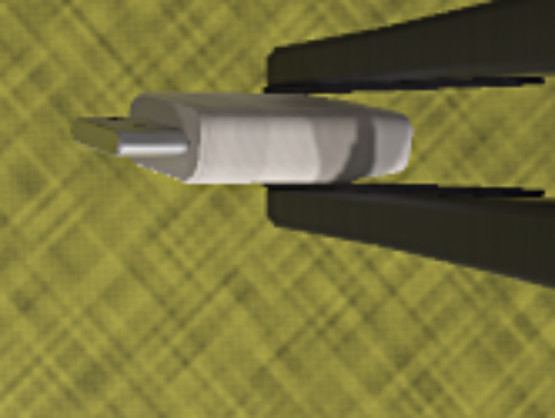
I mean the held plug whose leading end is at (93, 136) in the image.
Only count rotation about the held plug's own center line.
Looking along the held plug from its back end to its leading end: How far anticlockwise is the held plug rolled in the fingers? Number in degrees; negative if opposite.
+10.8
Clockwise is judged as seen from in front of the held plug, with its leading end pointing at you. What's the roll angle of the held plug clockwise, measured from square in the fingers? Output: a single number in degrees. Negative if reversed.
+10.8
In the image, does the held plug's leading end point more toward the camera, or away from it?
Toward
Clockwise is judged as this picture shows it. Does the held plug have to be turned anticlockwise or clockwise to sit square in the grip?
Anticlockwise
